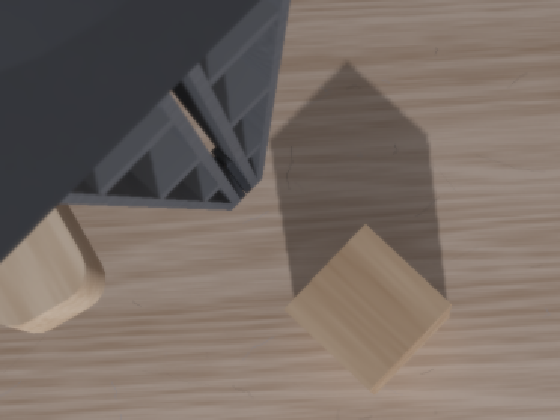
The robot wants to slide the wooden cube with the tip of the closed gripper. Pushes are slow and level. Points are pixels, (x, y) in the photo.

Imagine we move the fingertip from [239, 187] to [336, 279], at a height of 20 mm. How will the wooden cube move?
It slides along with almost no turn.
